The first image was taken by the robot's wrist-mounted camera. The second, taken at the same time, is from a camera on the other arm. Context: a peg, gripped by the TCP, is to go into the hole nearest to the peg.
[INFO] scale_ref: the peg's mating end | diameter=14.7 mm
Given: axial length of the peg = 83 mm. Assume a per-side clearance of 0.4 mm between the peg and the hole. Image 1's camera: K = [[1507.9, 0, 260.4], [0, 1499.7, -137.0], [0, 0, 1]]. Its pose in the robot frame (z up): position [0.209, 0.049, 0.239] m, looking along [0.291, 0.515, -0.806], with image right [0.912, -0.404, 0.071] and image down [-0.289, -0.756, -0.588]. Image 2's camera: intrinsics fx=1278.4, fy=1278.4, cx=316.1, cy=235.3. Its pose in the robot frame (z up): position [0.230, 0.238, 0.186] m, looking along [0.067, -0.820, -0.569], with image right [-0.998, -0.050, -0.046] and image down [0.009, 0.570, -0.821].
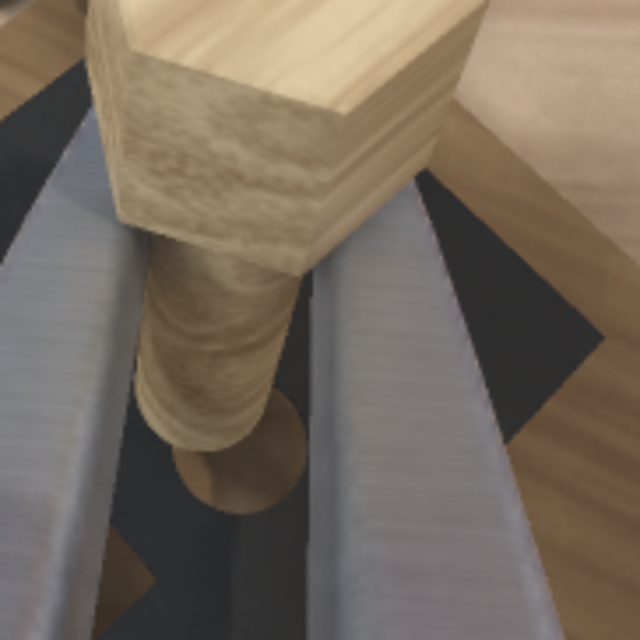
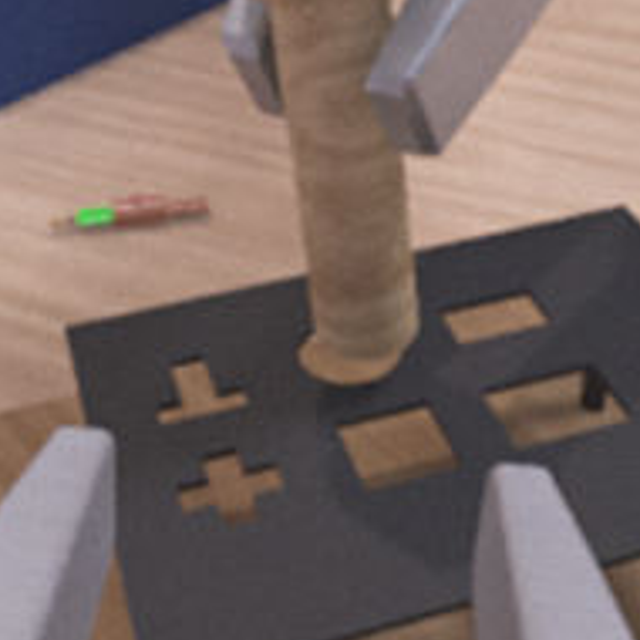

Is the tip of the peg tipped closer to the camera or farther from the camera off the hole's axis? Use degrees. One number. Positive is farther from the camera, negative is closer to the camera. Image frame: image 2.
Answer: 3
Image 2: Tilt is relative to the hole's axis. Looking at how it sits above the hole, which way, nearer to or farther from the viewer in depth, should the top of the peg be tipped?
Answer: Away from the viewer
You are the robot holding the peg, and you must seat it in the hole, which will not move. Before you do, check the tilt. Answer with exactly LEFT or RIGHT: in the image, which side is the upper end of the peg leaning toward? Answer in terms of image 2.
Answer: LEFT
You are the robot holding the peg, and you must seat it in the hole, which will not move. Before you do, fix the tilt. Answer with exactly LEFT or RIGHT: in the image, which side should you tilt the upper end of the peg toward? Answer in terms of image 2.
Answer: RIGHT
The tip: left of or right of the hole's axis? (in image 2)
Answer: right
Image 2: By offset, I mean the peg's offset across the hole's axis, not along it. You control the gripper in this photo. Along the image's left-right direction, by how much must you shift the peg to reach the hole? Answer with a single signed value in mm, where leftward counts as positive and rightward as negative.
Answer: +2.7 mm
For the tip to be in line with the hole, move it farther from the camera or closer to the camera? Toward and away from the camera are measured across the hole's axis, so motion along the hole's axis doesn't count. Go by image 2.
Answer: farther
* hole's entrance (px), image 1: (240, 441)
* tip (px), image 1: (201, 384)
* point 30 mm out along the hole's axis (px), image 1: (258, 357)
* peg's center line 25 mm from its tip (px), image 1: (220, 288)
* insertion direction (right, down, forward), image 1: [-0.07, 0.59, 0.81]
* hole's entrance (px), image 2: (349, 349)
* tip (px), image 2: (366, 326)
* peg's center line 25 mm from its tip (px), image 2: (351, 185)
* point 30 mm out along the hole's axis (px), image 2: (342, 182)
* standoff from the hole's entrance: 8.8 mm
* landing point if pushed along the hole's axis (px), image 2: (367, 372)
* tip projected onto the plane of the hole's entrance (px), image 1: (199, 407)
